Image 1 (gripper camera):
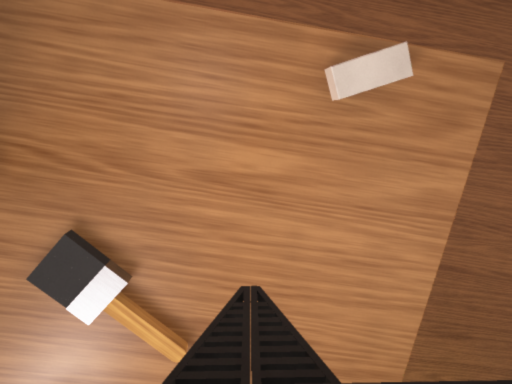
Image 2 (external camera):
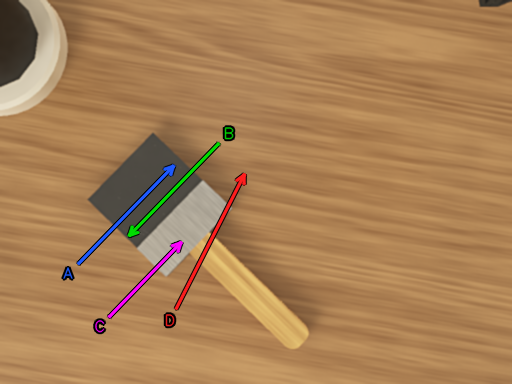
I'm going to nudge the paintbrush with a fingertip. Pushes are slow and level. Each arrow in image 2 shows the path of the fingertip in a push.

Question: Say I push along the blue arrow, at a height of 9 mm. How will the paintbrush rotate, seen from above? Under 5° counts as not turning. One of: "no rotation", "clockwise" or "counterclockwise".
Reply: clockwise
